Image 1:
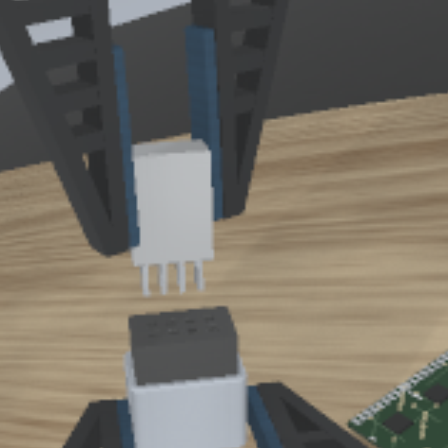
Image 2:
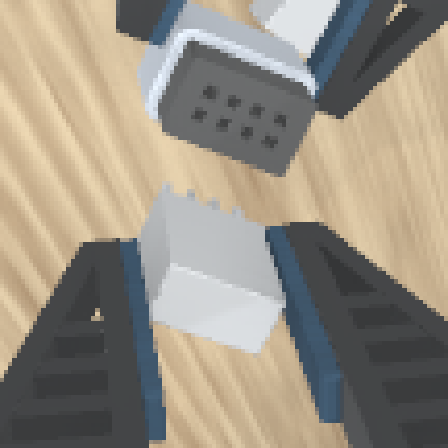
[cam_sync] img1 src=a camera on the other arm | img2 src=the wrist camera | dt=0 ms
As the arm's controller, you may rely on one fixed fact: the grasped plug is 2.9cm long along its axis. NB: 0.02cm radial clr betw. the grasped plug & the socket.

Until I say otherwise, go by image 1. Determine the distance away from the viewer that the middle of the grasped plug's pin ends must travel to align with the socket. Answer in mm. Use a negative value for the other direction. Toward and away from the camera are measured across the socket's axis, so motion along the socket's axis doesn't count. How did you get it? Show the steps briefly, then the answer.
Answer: Image 1: tip at (172, 288), socket at (181, 326)
Image 2: tip at (196, 208), socket at (240, 118)
Let g be the gap along the axis, d the offset away from image 1's camera, and s the offset to the right in image 1
s ≈ -1.4 mm
In image 1 it looks 7.4 mm out along the axis: 0.87 g + 0.5 d = 7.4
In image 2 it looks -10.3 mm across the axis (right is positive): -0.78 d - 0.62 s = -10.3
Solving: g = 0.3 mm, d = 14.3 mm
So: -14.3
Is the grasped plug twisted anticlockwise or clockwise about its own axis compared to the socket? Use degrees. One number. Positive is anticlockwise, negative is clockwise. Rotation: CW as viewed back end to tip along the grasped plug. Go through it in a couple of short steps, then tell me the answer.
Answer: Across its tip, its midline runs from (142, 291) to (201, 285)
Matched to the socket, that would run from (142, 290) to (201, 286)
So it's rolled about 1° anticlockwise
So: 1
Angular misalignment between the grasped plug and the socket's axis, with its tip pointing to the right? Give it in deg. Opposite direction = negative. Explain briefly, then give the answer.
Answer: Tip at (172, 288)
20 mm back along its center line: (168, 191)
If it were straight, that would be at (165, 192)
The difference has a component of 2.3 px to the right
At about 5.45 px/mm, that's 2.3 / 5.45 = 0.4 mm
Its back end leans asin(0.4 / 20) = 1° that way, so its tip points to the left
So: -1
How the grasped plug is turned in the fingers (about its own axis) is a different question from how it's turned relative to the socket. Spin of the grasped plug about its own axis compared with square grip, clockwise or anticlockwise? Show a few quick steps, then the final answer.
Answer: Across its tip, its midline runs from (142, 291) to (201, 285)
Square in the fingers, that would run from (147, 296) to (196, 280)
So it's rolled about 26° clockwise
So: clockwise
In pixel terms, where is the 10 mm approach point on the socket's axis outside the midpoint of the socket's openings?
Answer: (178, 276)
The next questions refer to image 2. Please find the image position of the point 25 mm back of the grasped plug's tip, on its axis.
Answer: (213, 297)
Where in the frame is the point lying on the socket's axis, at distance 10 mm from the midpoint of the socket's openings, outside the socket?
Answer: (251, 146)
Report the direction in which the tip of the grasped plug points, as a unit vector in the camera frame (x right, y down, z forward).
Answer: [-0.02, -0.44, 0.90]
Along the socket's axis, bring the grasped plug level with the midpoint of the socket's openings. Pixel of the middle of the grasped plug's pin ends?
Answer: (196, 207)
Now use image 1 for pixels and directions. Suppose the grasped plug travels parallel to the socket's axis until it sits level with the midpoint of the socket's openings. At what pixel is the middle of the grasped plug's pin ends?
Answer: (172, 290)
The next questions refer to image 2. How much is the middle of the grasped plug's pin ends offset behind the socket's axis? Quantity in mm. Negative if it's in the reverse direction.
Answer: 10.6
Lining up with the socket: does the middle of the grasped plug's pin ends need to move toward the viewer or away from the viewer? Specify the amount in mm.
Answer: toward, 10.6 mm
